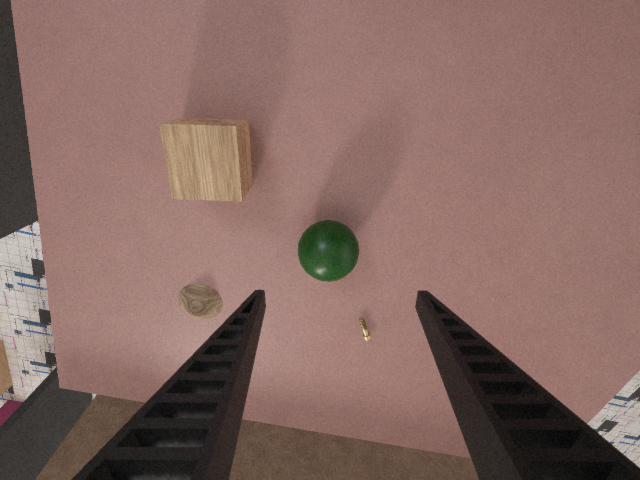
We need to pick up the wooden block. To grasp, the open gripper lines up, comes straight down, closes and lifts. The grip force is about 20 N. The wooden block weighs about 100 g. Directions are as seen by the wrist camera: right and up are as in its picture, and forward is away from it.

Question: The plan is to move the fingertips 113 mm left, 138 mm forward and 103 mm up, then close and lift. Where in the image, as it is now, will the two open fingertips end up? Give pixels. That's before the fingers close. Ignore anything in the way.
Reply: (165, 156) and (244, 156)

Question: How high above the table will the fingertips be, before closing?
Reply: 13 mm

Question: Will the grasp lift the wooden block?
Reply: No

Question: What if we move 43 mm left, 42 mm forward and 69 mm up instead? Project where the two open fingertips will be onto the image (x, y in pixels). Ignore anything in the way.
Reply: (205, 170) and (323, 170)

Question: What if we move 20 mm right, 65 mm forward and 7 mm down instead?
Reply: (312, 290) and (417, 290)
